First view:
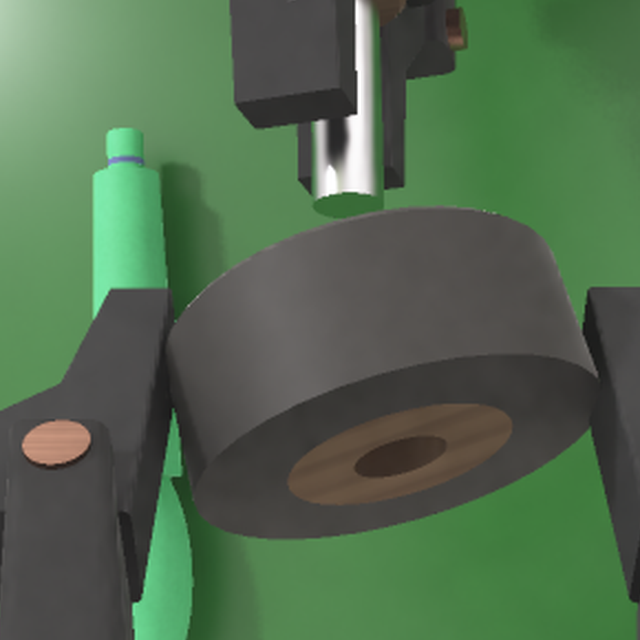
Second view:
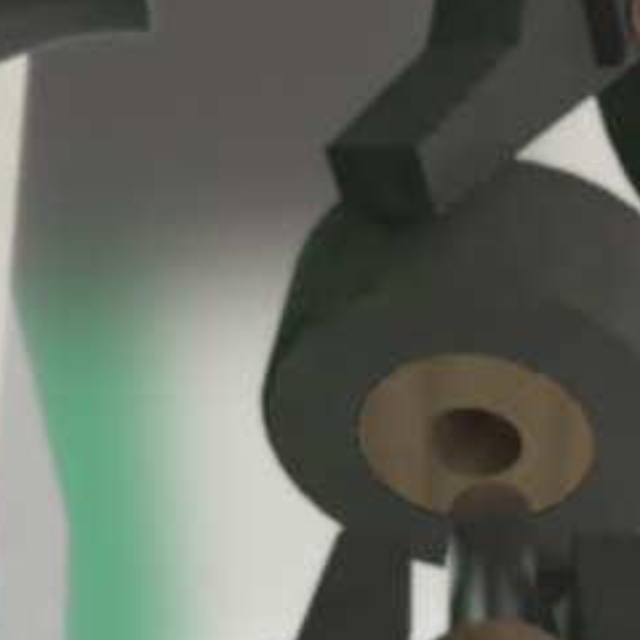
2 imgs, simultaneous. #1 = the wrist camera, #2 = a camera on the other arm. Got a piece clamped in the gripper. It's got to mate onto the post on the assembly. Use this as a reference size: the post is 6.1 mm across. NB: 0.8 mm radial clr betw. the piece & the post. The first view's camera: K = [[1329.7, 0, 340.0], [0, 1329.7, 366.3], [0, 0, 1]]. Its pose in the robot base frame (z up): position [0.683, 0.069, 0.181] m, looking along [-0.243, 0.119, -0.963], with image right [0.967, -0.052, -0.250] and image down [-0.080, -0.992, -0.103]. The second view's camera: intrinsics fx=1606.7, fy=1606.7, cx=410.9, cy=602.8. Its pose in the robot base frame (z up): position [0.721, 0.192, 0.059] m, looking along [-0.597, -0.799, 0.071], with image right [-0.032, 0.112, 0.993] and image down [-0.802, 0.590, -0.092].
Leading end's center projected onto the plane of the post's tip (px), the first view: x=357, y=210
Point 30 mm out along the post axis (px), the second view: x=487, y=326
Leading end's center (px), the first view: x=359, y=316
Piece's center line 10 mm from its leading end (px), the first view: x=390, y=421
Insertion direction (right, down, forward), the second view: [-0.03, 0.60, -0.80]
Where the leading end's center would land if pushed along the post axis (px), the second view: x=473, y=511
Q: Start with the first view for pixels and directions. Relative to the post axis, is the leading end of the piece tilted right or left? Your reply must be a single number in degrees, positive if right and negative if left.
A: -13
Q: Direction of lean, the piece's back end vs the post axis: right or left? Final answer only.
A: Right
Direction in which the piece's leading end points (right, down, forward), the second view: [-0.14, 0.79, -0.60]
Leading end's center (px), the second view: x=473, y=443
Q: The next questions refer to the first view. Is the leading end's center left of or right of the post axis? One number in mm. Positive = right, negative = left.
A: 0.8
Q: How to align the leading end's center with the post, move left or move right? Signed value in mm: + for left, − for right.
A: 0.8
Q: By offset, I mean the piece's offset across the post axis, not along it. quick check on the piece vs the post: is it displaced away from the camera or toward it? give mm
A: away from the camera, 1.1 mm
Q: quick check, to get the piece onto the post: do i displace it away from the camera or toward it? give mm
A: toward the camera, 1.1 mm
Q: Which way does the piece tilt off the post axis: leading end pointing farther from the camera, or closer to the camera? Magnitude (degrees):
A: Farther, 11°
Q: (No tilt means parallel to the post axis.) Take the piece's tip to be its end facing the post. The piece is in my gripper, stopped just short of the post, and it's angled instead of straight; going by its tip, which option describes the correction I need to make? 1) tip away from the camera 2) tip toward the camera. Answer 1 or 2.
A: 2
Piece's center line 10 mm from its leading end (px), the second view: x=487, y=352
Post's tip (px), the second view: x=490, y=517
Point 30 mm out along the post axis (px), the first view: x=355, y=559
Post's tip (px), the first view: x=348, y=205
